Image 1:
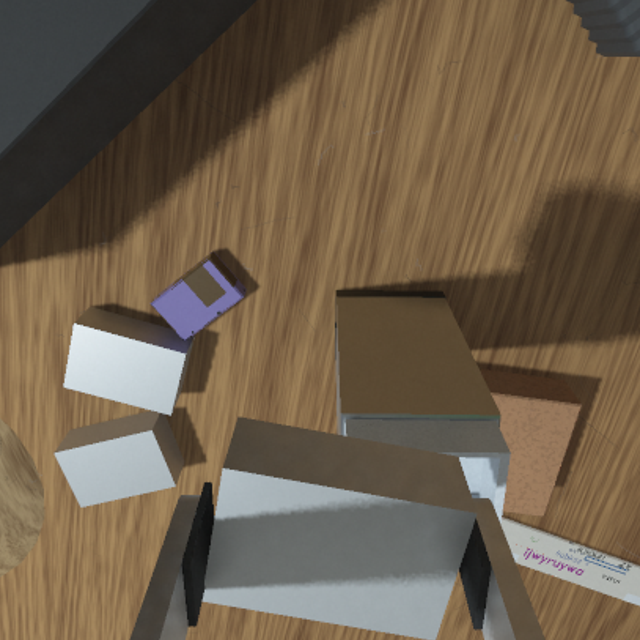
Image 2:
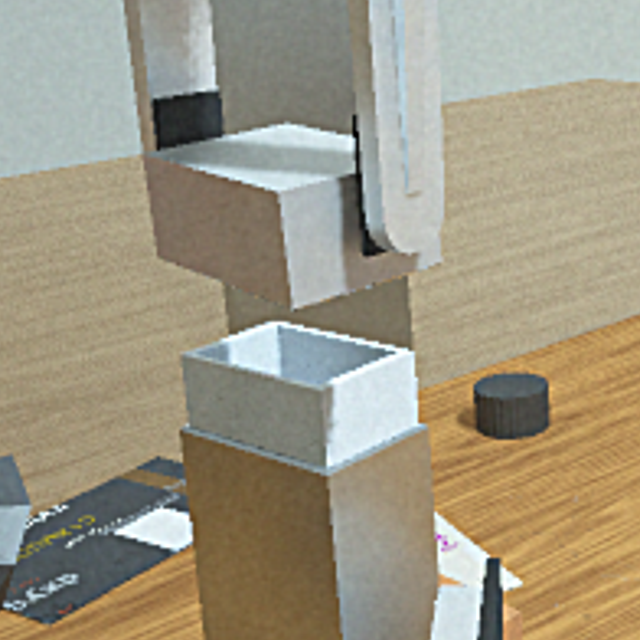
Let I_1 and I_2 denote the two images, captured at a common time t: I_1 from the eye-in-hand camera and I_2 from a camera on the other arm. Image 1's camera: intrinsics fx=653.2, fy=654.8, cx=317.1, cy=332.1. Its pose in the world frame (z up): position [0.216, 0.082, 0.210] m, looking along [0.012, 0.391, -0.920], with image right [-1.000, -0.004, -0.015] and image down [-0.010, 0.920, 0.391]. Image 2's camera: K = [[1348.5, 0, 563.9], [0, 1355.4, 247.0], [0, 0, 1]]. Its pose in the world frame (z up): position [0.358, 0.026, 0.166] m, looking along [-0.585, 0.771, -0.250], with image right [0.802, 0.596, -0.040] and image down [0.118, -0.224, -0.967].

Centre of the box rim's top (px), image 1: [425, 493]
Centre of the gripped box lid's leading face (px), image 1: [334, 496]
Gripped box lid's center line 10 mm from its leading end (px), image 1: [334, 534]
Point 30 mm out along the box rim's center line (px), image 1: [449, 603]
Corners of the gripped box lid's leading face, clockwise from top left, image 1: [238, 415], [458, 455], [422, 571], [218, 535]
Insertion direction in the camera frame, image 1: [0.02, -0.39, 0.92]
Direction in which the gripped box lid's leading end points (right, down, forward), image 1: [0.03, -0.35, 0.94]
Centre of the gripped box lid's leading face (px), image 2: [296, 261]
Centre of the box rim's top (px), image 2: [296, 352]
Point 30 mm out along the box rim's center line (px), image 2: [279, 172]
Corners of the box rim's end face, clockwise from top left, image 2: [180, 354], [275, 320], [413, 351], [320, 390]
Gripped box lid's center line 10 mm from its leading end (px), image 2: [287, 193]
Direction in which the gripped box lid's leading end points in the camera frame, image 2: [0.06, 0.96, 0.29]
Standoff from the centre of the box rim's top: 21.6 mm
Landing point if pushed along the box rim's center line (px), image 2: [309, 404]
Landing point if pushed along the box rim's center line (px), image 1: [333, 429]
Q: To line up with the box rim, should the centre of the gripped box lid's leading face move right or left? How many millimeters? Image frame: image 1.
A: 17.0 mm right
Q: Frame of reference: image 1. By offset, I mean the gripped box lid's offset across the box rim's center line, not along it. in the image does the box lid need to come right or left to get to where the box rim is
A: right
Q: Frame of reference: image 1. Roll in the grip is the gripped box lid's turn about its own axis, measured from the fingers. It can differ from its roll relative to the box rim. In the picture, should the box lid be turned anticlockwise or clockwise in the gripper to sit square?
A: anticlockwise
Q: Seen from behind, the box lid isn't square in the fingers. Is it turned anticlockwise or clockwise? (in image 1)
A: clockwise
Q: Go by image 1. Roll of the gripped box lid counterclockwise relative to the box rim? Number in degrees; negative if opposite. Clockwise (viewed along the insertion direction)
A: -10
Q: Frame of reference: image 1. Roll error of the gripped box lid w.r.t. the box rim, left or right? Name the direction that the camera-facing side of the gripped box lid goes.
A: Right
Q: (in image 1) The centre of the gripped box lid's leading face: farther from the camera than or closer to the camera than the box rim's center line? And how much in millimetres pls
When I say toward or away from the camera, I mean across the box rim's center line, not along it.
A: 18.0 mm closer
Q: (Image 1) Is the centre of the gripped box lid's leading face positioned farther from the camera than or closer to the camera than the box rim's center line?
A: Closer
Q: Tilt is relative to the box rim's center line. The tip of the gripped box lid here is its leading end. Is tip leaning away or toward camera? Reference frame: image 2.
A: away
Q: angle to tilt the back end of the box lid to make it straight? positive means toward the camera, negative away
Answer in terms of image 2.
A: -2°
